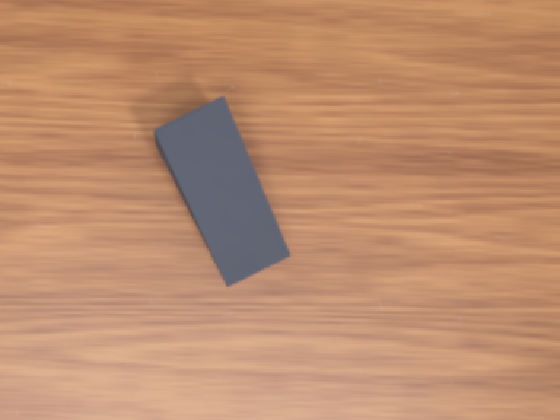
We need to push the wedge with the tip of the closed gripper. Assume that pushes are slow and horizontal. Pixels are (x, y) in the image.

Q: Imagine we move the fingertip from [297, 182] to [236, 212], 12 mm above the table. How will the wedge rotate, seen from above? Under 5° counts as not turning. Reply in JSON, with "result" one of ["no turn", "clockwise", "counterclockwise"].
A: {"result": "clockwise"}

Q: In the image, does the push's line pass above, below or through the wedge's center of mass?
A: Below it

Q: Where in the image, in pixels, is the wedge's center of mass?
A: [213, 175]

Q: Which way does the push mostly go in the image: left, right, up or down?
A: left
